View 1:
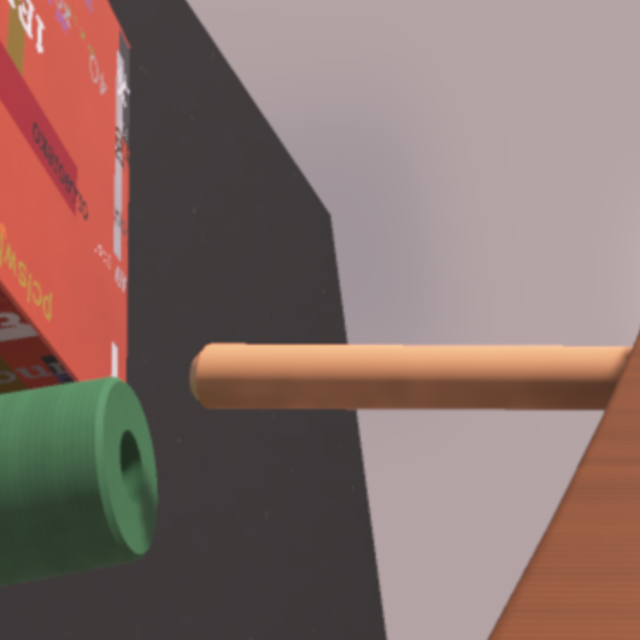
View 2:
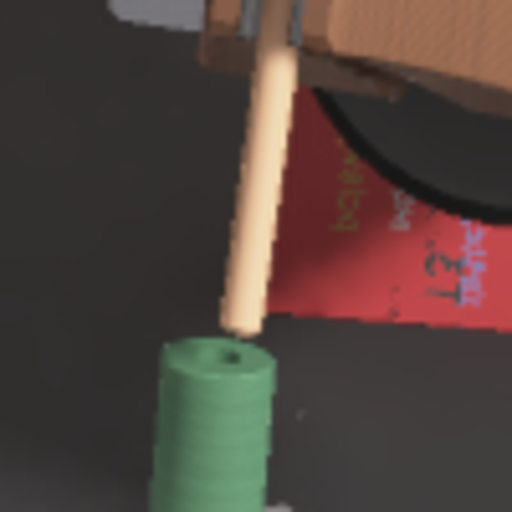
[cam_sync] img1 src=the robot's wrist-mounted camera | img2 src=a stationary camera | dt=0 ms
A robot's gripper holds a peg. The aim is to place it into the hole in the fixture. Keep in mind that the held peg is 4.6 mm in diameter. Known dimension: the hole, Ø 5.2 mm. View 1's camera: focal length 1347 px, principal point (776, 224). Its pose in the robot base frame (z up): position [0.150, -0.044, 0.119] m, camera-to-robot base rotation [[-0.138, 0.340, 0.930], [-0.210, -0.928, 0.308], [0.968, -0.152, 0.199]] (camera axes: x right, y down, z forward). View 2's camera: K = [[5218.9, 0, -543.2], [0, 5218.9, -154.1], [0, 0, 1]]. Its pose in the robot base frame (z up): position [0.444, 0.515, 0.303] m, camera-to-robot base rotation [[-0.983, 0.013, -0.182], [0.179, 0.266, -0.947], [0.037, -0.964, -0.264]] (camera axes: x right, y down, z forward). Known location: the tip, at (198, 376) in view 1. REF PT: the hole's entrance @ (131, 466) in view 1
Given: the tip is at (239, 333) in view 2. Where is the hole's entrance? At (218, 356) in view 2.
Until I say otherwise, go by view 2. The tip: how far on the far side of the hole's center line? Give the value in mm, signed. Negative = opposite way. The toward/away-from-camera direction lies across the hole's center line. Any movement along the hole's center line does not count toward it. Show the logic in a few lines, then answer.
View 2: tip at (239, 333), hole at (218, 356)
View 1: tip at (198, 376), hole at (131, 466)
Let g be the gap along the axis, d the offset away from view 2's camera, and s the offset to the right in view 2
s ≈ 2.1 mm
In view 2 it looks 2.8 mm out along the axis: 0.94 g + 0.35 d = 2.8
In view 1 it looks -5.5 mm across the axis (down is positive): 0.84 d - 0.54 s = -5.5
Solving: g = 4.9 mm, d = -5.2 mm
Answer: -5.2
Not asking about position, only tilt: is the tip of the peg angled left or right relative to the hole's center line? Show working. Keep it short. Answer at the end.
Tip at (239, 333)
30 mm back along its center line: (275, 71)
If it were straight, that would be at (259, 81)
The difference has a component of 14.8 px right
At about 8.98 px/mm, that's 14.8 / 8.98 = 1.6 mm
Its tail end leans asin(1.6 / 30) = 3° that way, so its tip points left
Answer: Left
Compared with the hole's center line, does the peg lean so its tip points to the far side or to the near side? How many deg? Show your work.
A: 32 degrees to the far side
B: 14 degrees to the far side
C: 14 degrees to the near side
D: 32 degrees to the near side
If it were straight, the peg would be seen about 70° from end-on
It's seen about 84° from end-on
Its tail end leans 84 - 70 = 14° to the far side, so its tip points to the near side
Answer: C
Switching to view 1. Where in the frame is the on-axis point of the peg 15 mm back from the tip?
(407, 377)
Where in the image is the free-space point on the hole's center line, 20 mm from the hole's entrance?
(423, 415)
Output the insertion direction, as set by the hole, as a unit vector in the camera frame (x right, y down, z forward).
[-0.97, 0.15, -0.20]
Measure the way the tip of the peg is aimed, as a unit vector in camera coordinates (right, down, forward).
[-1.00, -0.01, 0.00]
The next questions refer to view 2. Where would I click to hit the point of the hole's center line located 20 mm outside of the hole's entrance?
(231, 191)
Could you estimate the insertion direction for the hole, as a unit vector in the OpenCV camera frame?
[-0.04, 0.96, 0.26]
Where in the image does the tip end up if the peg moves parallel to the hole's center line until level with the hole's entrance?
(236, 373)
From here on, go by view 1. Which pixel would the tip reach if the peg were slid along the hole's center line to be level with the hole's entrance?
(125, 388)
